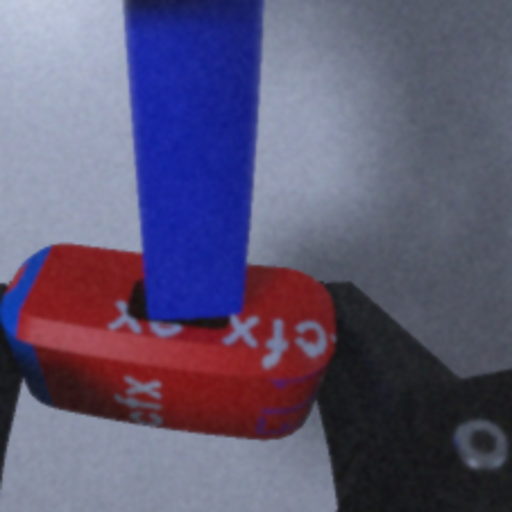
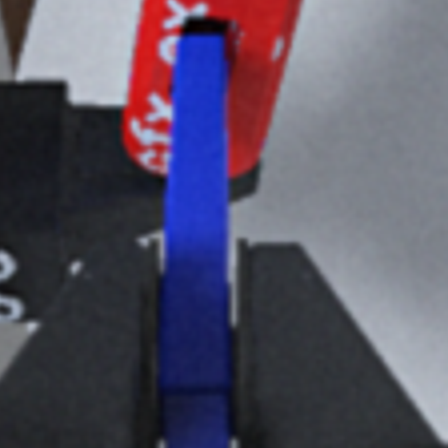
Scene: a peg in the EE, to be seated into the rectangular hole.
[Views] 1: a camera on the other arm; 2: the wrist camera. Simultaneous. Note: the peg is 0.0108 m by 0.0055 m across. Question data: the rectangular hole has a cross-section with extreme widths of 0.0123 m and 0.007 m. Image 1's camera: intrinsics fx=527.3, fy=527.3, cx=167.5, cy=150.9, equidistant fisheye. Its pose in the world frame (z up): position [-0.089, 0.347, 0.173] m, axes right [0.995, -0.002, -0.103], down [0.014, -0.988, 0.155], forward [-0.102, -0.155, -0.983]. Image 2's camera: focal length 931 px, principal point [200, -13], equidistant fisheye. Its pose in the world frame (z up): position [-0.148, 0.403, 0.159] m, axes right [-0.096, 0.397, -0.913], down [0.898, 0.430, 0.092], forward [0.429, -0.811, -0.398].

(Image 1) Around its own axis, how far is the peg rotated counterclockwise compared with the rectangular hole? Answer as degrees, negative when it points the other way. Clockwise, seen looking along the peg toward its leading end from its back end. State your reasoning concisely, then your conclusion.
Across its leading end, its midline runs from [152, 304] to [235, 299]
Matched to the rectangular hole, that would run from [153, 298] to [235, 306]
So it's rolled about 13° counterclockwise
=> 13

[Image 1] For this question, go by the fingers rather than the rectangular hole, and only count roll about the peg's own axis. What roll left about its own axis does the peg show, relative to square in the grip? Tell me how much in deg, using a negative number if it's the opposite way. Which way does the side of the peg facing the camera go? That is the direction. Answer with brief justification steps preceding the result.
Across its leading end, its midline runs from [152, 304] to [235, 299]
Square in the fingers, that would run from [152, 303] to [235, 301]
So it's rolled about 2° right
=> -2
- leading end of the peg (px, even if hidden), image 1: [194, 302]
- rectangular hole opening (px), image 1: [180, 302]
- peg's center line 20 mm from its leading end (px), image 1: [193, 162]
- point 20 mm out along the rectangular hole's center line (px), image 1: [180, 161]
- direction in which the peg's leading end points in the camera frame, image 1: [0.03, 0.84, 0.54]
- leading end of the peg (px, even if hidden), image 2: [201, 75]
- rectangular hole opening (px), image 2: [204, 62]
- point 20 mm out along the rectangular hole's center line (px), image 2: [205, 170]
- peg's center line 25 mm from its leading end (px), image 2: [199, 214]
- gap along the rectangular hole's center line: 0.3 mm
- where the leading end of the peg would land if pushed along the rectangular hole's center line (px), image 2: [201, 74]
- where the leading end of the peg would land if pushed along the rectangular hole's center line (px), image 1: [194, 304]

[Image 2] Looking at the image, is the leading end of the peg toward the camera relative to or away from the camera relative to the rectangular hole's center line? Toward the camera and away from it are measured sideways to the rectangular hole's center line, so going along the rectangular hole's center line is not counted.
away

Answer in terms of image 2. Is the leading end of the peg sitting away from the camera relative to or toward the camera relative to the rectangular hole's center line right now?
away
